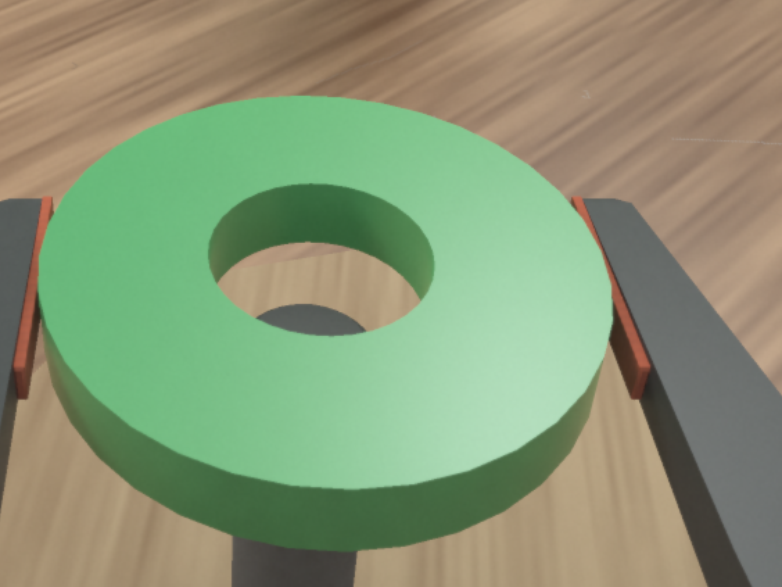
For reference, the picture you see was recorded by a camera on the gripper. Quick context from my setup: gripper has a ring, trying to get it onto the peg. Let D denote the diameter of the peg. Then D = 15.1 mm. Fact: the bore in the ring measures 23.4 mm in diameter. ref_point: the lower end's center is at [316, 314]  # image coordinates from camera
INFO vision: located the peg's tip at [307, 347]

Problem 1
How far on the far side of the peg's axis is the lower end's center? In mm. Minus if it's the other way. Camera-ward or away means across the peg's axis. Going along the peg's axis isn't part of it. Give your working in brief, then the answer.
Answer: Lower end at [316, 314], peg at [307, 347]
Gap along the axis ≈ 1.3 mm
Pushed straight on, it lands at [315, 323]
Its miss has a component of 24.8 px farther from the camera
Scale that way ≈ 6.8 px/mm
Offset = 24.8 / 6.8 = 3.6 mm
=> 3.6
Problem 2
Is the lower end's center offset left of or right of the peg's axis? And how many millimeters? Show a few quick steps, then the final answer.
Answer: Lower end at [316, 314], peg at [307, 347]
Gap along the axis ≈ 1.3 mm
Pushed straight on, it lands at [315, 323]
Its miss has a component of 6.8 px right
Scale that way ≈ 9.4 px/mm
Offset = 6.8 / 9.4 = 0.7 mm
=> right, 0.7 mm
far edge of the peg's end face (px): [310, 304]
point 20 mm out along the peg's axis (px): [317, 200]
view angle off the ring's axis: 46 deg
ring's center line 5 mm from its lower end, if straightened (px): [318, 280]
